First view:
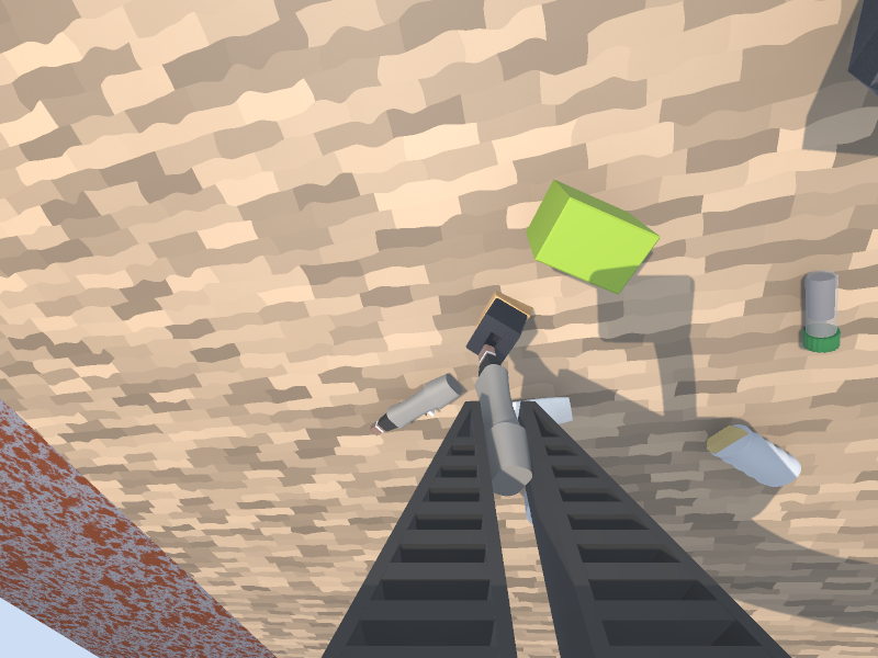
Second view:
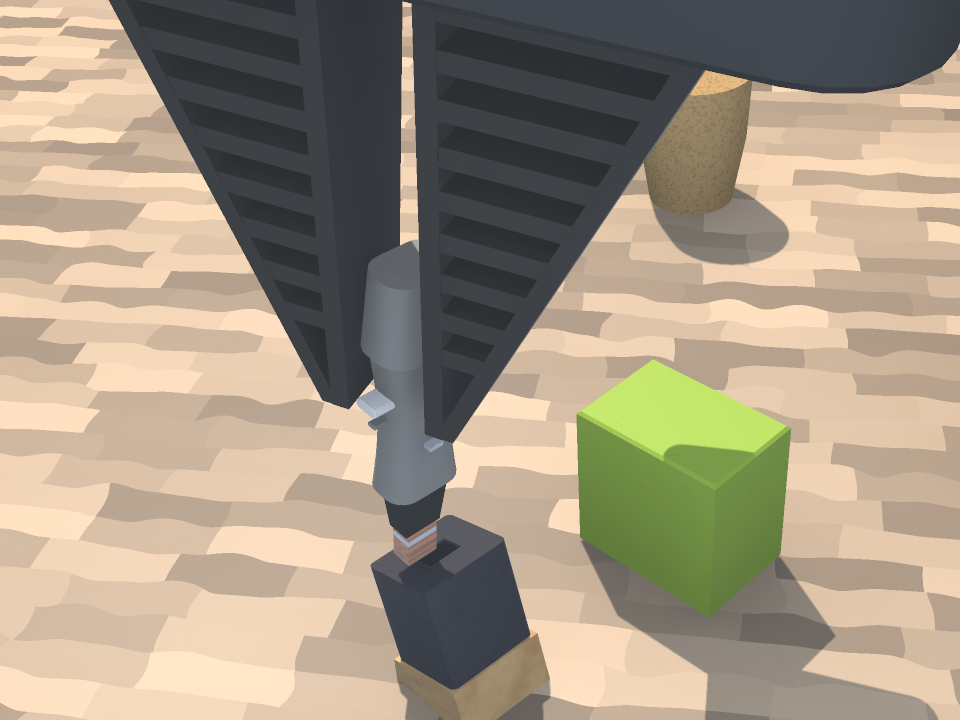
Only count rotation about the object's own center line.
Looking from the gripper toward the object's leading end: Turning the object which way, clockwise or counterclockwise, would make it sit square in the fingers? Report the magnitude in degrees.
23.8° counterclockwise
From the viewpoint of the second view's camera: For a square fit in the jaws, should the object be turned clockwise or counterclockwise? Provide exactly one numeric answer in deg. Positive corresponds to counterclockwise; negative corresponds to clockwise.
23.8
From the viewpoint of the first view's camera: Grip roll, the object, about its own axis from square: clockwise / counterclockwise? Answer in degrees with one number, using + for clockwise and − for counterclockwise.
23.8
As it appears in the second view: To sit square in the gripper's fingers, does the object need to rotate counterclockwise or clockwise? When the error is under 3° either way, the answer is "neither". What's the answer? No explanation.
counterclockwise
